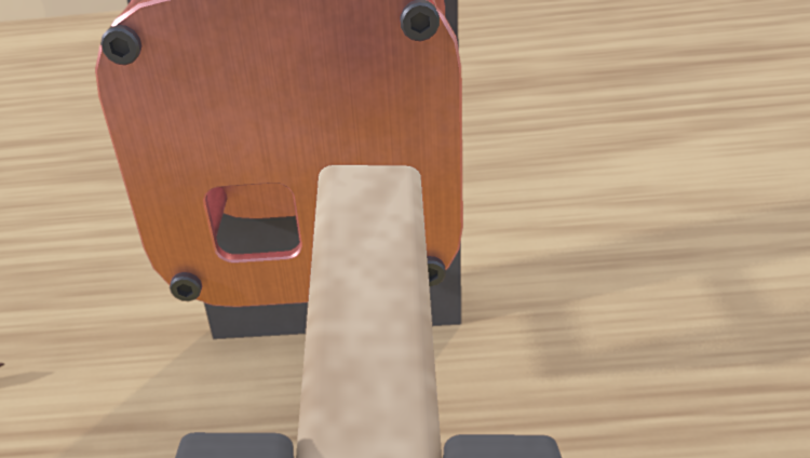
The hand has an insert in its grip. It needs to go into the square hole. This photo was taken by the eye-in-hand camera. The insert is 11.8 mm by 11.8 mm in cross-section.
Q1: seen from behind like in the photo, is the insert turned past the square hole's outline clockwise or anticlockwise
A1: clockwise
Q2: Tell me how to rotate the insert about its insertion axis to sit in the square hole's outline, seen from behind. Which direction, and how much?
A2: Counterclockwise, 5 degrees
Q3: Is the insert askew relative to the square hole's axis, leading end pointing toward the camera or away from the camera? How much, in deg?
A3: toward, 8 degrees
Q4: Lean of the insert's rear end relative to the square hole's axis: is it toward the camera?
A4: no
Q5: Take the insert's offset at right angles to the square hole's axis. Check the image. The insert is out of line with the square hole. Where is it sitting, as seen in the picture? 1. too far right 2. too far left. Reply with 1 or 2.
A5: 1
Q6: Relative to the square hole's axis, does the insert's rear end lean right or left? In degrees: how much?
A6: right, 1 degree
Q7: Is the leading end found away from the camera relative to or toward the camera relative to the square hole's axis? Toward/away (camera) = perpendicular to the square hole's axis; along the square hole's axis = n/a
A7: toward
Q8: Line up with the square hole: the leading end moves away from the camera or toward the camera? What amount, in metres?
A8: away, 0.0190 m
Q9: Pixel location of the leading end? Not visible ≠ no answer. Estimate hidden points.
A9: [369, 202]
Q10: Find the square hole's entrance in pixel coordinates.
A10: [253, 223]
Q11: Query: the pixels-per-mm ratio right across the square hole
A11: 6.5
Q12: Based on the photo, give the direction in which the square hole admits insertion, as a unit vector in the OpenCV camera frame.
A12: [0.01, -0.57, 0.82]
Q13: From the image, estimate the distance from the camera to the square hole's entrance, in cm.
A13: 12.1 cm
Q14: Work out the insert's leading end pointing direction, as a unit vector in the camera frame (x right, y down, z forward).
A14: [0.01, -0.69, 0.73]
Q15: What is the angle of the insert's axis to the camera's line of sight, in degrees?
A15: 39 degrees
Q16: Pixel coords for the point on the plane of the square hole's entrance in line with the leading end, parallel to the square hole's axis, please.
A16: [368, 125]
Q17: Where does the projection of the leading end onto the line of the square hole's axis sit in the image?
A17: [234, 310]
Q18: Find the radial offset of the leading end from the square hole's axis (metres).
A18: 0.0243 m
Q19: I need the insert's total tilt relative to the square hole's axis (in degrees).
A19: 8 degrees
